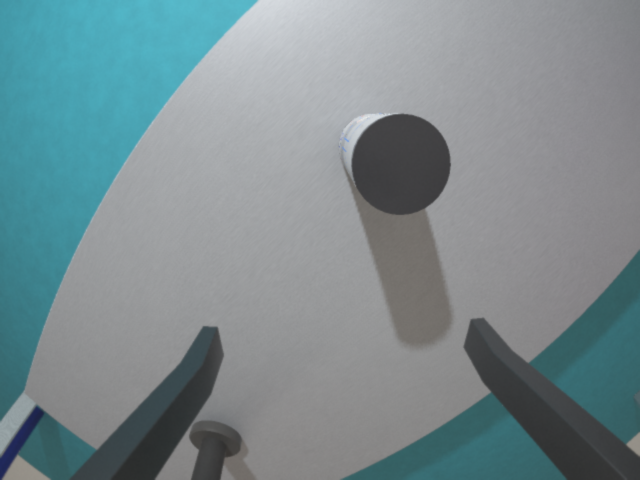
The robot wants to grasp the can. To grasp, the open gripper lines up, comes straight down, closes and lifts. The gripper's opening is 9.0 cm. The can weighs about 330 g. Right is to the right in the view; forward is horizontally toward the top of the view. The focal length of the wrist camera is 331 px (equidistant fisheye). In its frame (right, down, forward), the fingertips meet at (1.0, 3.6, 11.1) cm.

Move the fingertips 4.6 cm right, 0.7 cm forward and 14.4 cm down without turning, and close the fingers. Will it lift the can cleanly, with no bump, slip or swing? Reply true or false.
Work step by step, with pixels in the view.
Open fingertips: (332, 208) and (447, 208)
Their height above the table: 9.1 cm
Way in: clear.
The fingers overlap it by 3.1 cm from their tips.
They meet a corner or a slope.
That's too steep for friction to hold.
Answer: false

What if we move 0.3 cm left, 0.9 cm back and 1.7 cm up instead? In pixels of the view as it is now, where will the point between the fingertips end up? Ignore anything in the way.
(340, 395)

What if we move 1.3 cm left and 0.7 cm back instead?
(310, 358)
